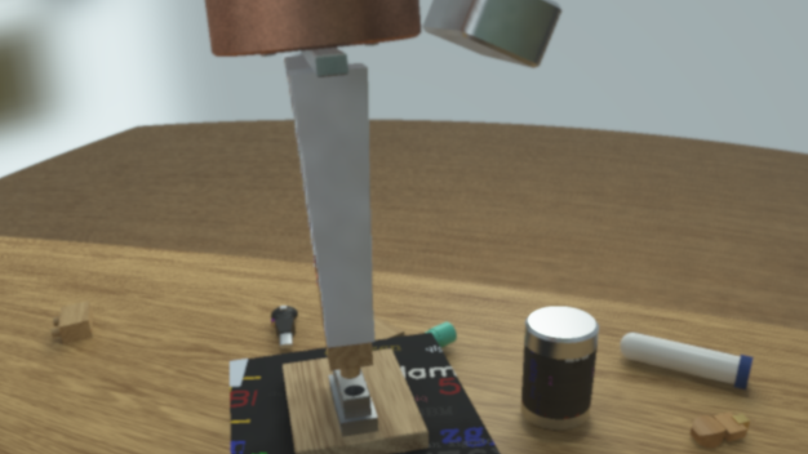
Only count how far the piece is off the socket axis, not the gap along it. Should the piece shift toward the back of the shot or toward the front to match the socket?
Toward the back
